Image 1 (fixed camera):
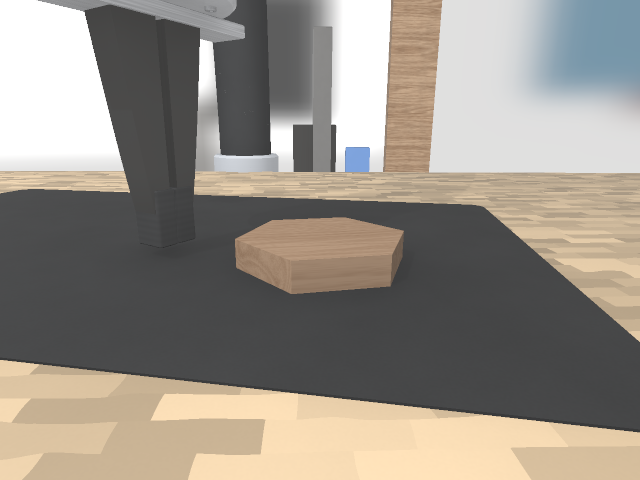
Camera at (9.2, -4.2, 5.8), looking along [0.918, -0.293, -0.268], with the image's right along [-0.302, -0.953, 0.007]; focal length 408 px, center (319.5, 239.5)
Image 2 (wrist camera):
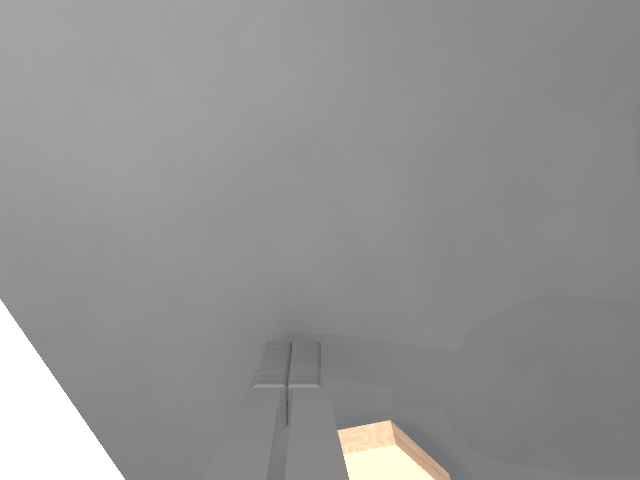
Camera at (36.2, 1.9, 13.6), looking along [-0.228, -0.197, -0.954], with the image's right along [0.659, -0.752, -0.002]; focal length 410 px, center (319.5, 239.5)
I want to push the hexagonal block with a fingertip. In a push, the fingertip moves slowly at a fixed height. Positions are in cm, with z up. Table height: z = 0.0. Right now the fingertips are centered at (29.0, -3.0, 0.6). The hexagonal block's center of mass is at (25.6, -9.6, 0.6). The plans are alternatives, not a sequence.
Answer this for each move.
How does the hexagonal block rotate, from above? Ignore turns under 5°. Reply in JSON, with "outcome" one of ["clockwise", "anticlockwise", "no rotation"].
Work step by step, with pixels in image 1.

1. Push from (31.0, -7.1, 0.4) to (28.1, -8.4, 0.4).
Center of mass: (322, 248)
Path: (249, 228) to (284, 240)
Looking along the push, its line passes 0.1 cm right of the center of mass.
That leaves almost no lever to turn it.
Answer: {"outcome": "no rotation"}

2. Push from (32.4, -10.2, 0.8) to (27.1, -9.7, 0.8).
Center of mass: (322, 248)
Path: (298, 213) to (316, 236)
The line of the push goes through the center of mass.
That leaves almost no lever to turn it.
Answer: {"outcome": "no rotation"}
